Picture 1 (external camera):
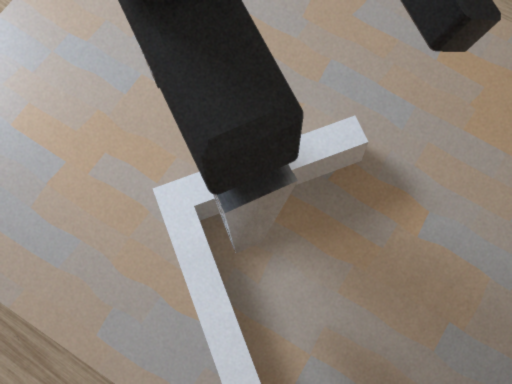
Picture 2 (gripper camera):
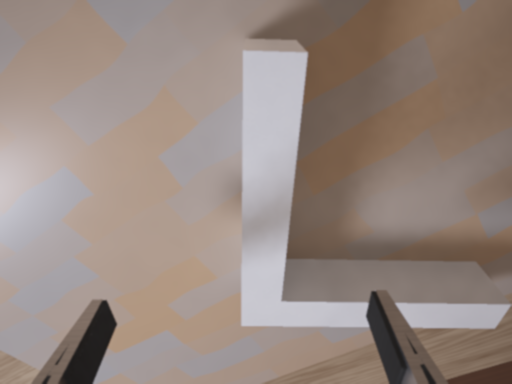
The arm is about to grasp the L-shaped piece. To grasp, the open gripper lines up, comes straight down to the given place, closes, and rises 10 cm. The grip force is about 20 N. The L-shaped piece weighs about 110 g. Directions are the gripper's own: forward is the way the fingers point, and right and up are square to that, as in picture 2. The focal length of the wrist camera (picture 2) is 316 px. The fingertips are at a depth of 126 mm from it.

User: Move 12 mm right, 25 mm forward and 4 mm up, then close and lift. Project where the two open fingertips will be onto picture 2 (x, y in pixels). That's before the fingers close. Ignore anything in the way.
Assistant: (156, 258) and (378, 251)

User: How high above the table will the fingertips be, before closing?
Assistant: 19 mm

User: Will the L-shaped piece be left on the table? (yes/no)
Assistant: no

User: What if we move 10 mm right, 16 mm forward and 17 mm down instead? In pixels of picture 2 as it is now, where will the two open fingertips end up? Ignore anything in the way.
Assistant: (156, 305) and (373, 298)
